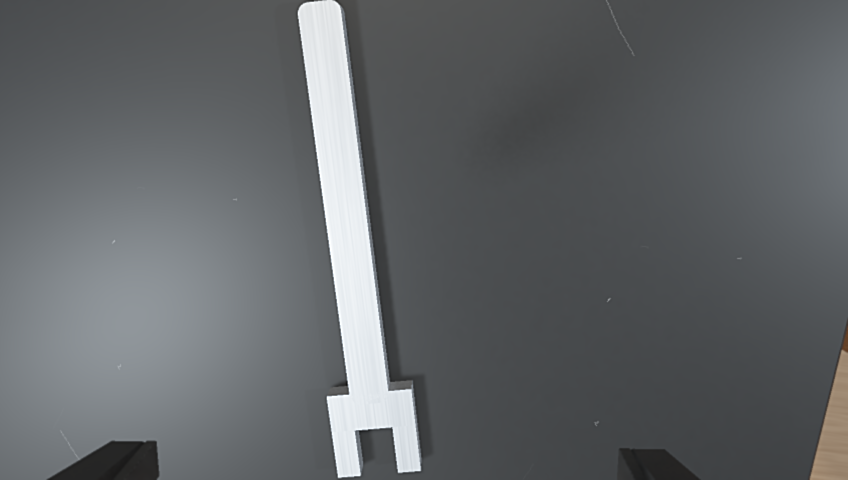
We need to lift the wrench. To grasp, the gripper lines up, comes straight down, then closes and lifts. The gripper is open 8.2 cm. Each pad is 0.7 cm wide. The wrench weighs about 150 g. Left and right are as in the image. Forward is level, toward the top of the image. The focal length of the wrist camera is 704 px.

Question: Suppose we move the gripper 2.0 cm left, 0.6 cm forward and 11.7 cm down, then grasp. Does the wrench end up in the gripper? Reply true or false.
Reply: true

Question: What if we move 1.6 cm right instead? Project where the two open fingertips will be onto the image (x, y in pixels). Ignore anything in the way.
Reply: (246, 459) and (707, 466)

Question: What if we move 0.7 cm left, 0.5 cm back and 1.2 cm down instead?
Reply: (150, 451) and (566, 458)

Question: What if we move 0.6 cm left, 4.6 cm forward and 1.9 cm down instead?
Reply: (148, 191) and (574, 194)
